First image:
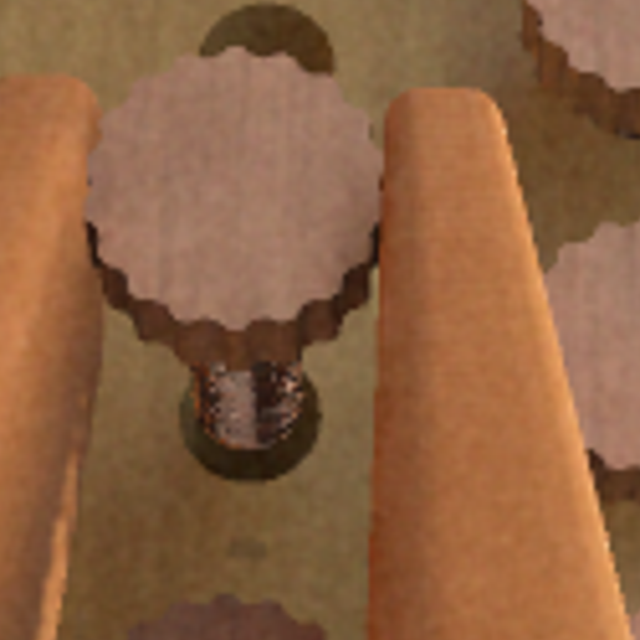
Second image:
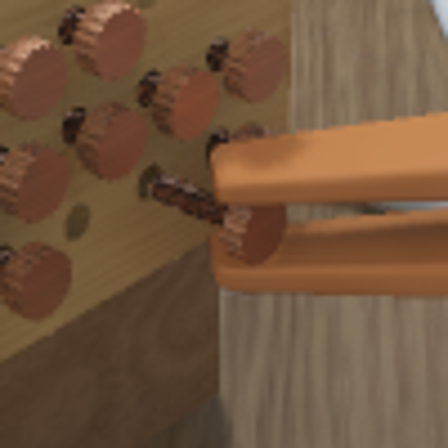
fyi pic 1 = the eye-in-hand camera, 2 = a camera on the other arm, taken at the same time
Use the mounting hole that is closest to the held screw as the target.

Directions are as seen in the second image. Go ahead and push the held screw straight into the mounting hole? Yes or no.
Yes. It's lined up and straight, so guide it straight in.

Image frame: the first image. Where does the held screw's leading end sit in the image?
[248, 401]

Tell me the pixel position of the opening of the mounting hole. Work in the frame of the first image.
[250, 415]

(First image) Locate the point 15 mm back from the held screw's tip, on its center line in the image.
[238, 230]

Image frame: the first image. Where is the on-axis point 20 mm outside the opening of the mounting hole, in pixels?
[235, 183]

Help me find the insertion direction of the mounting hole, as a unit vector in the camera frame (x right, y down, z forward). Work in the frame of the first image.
[-0.03, 0.37, 0.93]

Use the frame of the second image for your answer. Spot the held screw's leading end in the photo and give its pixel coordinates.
[158, 185]

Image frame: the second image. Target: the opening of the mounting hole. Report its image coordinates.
[149, 182]

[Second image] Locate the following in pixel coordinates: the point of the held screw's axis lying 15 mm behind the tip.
[244, 222]

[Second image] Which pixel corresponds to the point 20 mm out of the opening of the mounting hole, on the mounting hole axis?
[264, 231]

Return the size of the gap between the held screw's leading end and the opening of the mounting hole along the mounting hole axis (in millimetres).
1.6 mm

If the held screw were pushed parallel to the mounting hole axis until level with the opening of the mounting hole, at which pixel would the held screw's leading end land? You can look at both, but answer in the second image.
[150, 182]

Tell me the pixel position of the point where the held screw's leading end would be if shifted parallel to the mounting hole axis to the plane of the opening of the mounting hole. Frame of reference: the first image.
[250, 417]

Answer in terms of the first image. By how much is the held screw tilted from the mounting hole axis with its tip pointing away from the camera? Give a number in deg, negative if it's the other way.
0

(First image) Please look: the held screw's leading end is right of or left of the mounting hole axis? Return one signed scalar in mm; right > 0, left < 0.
0.0
